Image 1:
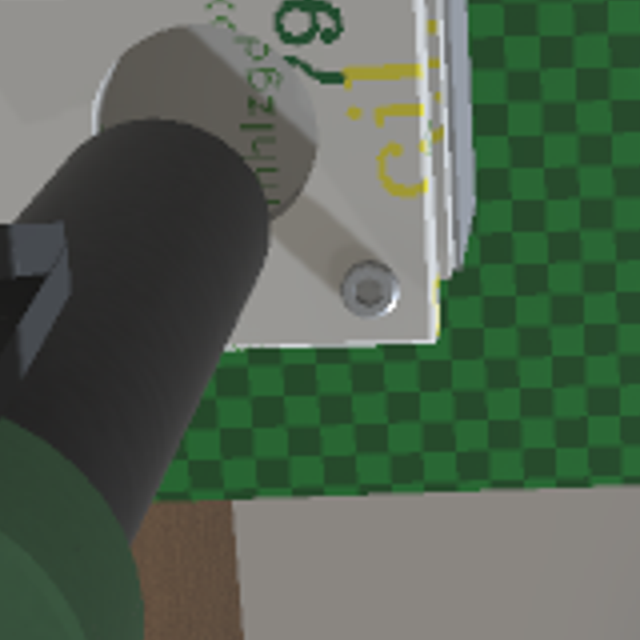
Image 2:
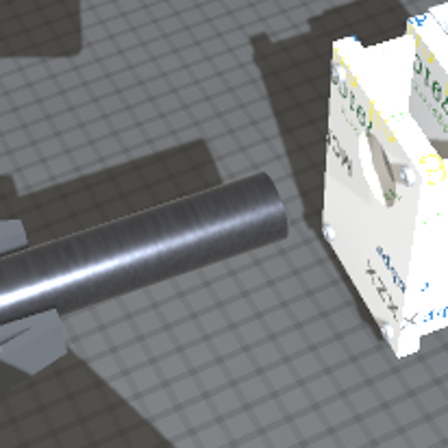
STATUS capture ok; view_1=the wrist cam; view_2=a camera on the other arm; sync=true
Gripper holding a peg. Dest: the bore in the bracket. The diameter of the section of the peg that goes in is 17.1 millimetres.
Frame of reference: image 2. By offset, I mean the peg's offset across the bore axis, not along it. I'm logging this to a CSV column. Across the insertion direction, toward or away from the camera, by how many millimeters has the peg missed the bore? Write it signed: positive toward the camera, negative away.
1
